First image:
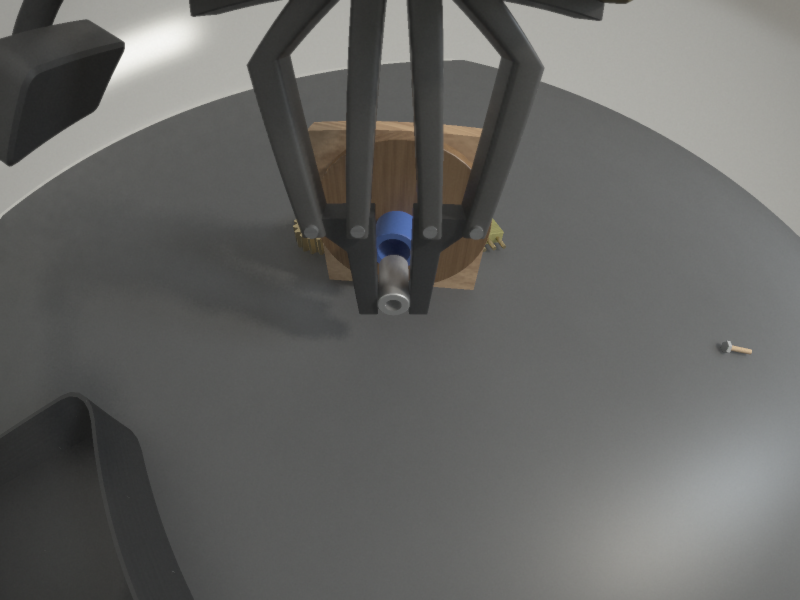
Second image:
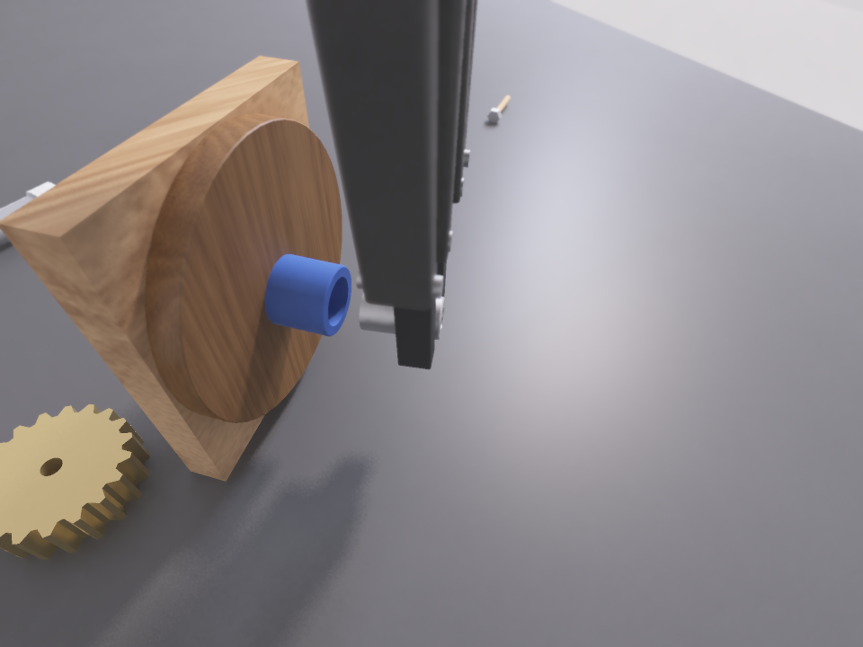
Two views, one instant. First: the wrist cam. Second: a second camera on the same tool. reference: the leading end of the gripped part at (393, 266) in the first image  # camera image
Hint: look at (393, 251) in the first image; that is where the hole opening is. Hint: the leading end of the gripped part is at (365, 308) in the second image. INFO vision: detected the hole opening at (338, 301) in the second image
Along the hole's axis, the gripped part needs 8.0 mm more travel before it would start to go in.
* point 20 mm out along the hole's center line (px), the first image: (389, 283)
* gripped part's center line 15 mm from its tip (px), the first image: (393, 290)
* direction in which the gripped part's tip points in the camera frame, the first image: [-0.01, -0.73, 0.68]
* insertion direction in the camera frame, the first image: [0.09, -0.75, 0.66]
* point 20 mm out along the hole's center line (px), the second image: (402, 315)
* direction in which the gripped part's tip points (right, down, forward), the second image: [-0.99, -0.13, 0.10]
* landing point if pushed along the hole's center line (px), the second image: (339, 303)
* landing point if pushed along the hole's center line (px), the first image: (395, 254)
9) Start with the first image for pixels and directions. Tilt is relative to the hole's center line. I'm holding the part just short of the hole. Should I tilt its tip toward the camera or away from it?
Toward the camera.
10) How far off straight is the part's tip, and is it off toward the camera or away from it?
2.1°, away from the camera
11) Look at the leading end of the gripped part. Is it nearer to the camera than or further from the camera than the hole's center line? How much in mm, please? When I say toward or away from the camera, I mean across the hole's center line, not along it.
further, 1.2 mm
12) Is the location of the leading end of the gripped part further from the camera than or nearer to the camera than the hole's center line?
further
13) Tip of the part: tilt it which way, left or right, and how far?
5.3° to the right
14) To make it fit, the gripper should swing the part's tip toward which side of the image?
Right
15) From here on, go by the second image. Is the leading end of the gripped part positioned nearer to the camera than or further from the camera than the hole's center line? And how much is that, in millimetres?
further, 1.4 mm
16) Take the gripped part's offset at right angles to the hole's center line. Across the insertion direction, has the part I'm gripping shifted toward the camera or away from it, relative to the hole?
It has shifted away from the camera.
